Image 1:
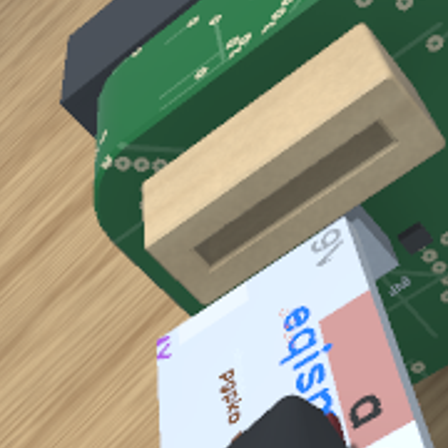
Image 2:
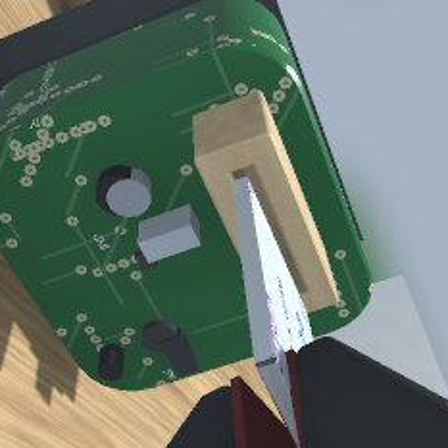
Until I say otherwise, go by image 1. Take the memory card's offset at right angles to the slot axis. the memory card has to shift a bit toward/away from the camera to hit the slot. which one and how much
toward, 2.1 mm
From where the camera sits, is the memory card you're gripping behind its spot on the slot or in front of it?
Behind
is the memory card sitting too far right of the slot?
no
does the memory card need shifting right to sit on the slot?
yes
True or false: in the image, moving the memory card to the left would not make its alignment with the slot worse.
False
